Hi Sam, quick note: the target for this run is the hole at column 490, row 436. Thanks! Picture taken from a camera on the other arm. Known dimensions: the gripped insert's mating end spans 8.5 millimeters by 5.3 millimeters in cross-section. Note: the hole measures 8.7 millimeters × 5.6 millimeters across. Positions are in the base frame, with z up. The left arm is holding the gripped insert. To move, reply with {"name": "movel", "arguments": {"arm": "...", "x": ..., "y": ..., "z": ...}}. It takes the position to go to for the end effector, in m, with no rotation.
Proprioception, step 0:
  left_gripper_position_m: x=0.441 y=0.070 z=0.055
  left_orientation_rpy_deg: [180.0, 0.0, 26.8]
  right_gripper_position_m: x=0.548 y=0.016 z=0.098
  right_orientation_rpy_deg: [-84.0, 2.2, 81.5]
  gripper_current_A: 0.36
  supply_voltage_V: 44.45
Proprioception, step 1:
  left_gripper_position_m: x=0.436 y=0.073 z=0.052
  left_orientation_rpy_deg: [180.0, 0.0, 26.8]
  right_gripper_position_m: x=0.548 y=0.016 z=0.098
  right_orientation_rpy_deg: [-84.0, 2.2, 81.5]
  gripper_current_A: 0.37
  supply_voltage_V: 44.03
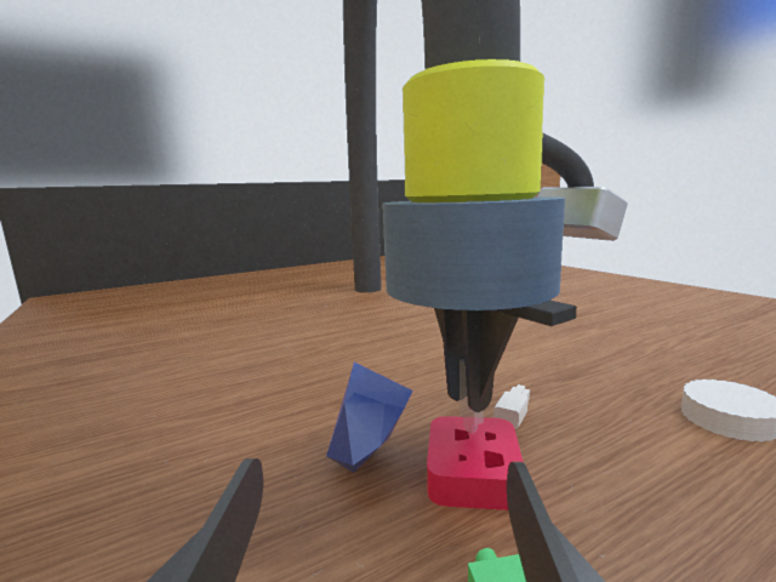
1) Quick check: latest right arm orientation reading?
[-84.0, 2.2, 81.5]
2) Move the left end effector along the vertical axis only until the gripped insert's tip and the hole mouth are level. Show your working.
Now at x=0.436 y=0.073 z=0.052
Move by x=0.000 y=0.000 z=-0.002
x: 0.436 + 0.000 = 0.436
y: 0.073 + 0.000 = 0.073
z: 0.052 - 0.002 = 0.050
Answer: {"name": "movel", "arguments": {"arm": "left", "x": 0.436, "y": 0.073, "z": 0.050}}
